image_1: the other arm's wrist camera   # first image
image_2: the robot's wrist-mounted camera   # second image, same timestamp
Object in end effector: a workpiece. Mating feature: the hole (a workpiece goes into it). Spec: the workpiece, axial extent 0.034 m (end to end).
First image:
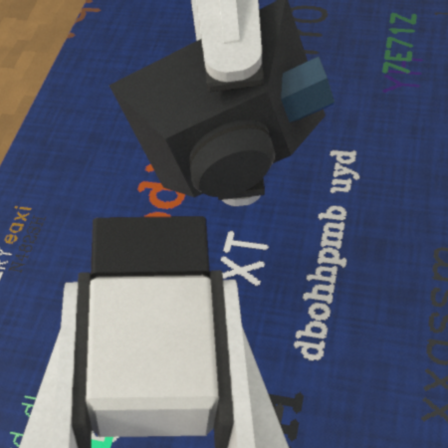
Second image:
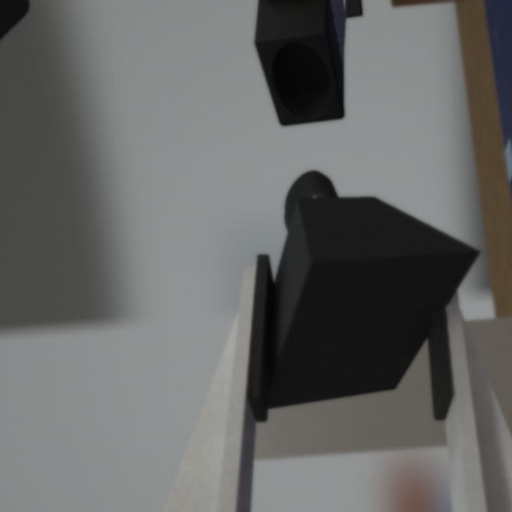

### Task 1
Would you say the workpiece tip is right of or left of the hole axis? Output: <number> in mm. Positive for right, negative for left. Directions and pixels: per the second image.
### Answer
+1.4
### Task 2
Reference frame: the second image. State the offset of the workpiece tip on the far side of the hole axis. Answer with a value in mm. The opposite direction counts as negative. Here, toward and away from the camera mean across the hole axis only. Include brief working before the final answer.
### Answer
The second image: leading end at (305, 198), hole at (302, 83)
The first image: leading end at (234, 174), hole at (149, 239)
Let g be the gap along the axis, d the offset away from the second image's camera, and s the offset to the right in the second image
s ≈ 1.4 mm
In the second image it looks 20.9 mm out along the axis: 0.64 g + 0.77 d - 0.01 s = 20.9
In the first image it looks 16.1 mm across the axis (right is positive): 0.97 d + 0.23 s = 16.1
Solving: g = 13.1 mm, d = 16.3 mm
So: +16.3
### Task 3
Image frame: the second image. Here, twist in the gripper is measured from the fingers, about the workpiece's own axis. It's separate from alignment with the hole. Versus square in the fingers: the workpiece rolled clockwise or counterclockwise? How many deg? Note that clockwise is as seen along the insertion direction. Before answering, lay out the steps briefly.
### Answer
Across its leading end, its midline runs from (285, 198) to (325, 197)
Square in the fingers, that would run from (285, 203) to (325, 193)
So it's rolled about 17° clockwise
So: 17° clockwise
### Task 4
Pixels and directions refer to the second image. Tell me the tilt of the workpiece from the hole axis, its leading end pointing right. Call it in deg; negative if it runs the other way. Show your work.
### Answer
Leading end at (305, 198)
30 mm back along its center line: (354, 319)
If it were straight, that would be at (301, 331)
The difference has a component of 51.7 px right
At about 5.78 px/mm, that's 51.7 / 5.78 = 8.9 mm
Its rear end leans asin(8.9 / 30) = 17° that way, so its leading end points left
So: -17
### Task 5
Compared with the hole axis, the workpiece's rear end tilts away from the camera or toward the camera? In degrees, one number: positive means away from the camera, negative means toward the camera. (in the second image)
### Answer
-4
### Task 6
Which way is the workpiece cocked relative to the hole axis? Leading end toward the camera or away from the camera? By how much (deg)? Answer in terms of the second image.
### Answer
4° away
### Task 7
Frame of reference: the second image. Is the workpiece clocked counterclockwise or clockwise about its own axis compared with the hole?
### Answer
clockwise
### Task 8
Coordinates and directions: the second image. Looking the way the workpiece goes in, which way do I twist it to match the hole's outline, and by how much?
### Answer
Counterclockwise, 25°
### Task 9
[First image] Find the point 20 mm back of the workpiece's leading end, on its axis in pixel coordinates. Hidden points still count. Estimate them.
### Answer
(224, 127)
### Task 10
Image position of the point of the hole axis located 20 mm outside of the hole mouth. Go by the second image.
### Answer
(298, 164)
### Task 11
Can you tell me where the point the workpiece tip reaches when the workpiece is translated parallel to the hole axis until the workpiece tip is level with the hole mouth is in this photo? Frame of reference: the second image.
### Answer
(307, 148)
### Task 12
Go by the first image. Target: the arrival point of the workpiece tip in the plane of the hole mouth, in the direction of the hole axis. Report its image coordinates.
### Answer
(239, 229)
